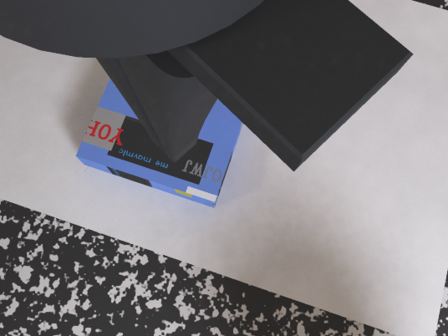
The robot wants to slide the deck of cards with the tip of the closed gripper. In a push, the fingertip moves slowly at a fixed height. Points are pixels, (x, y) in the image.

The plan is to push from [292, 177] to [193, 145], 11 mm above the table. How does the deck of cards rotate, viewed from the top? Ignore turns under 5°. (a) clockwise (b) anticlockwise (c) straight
c
